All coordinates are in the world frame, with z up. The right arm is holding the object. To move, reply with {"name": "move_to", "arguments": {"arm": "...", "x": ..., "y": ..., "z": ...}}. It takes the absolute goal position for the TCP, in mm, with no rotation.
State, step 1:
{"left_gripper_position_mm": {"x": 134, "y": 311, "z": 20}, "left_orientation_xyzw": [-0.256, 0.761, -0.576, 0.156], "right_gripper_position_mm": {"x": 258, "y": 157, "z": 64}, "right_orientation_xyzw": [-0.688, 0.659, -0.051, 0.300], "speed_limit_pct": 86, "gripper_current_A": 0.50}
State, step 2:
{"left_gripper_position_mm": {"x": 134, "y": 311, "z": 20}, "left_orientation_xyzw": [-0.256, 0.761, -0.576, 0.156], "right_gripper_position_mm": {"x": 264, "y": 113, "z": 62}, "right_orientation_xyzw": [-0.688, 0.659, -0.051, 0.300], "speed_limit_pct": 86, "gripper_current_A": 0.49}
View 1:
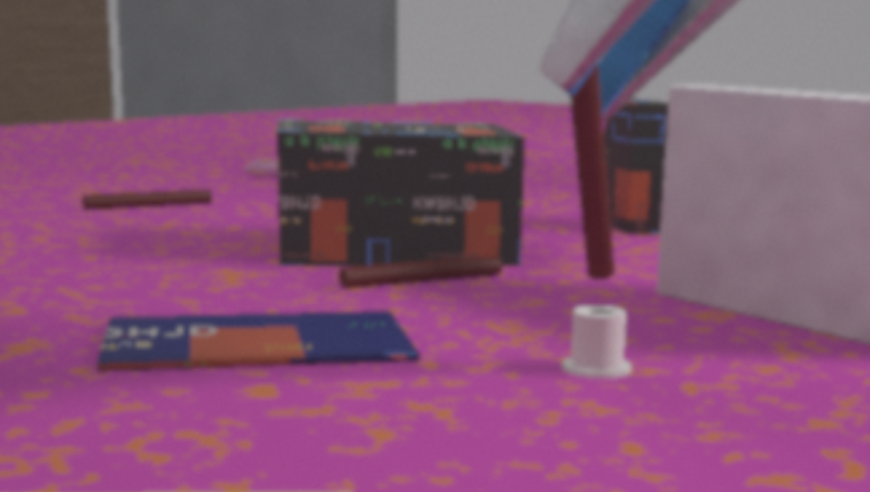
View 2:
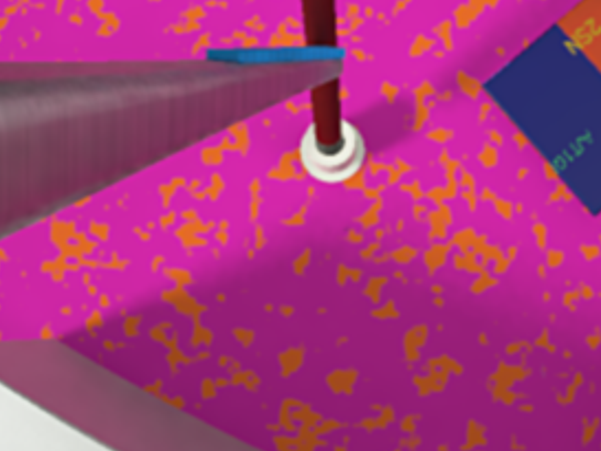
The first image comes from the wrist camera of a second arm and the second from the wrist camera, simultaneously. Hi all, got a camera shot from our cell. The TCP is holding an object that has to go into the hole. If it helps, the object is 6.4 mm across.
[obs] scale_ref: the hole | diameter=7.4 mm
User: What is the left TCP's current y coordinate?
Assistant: 311
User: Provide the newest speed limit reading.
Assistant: 86%
